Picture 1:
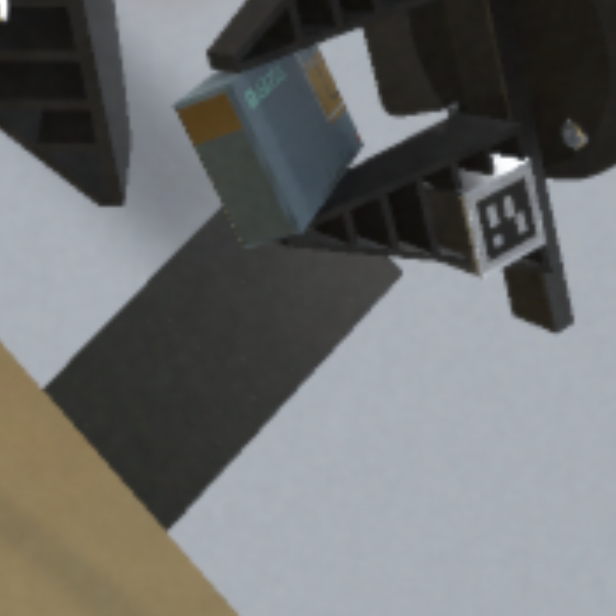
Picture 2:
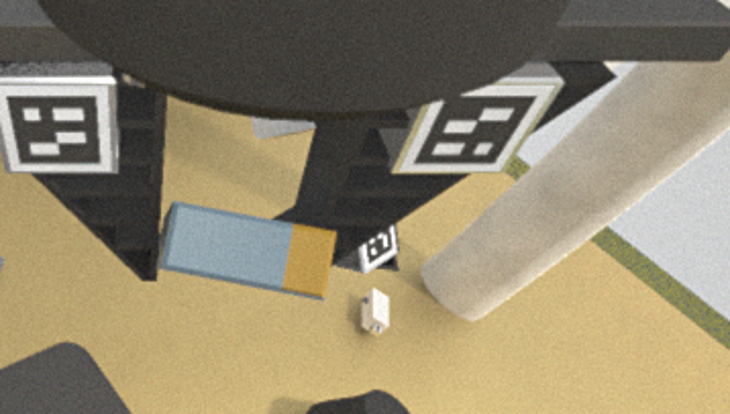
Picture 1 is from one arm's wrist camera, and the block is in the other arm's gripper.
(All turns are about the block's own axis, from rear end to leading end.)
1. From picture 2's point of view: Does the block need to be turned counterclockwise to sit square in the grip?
yes

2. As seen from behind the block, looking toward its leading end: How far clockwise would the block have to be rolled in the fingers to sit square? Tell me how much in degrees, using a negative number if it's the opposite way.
-11

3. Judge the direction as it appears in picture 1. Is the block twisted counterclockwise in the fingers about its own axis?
yes
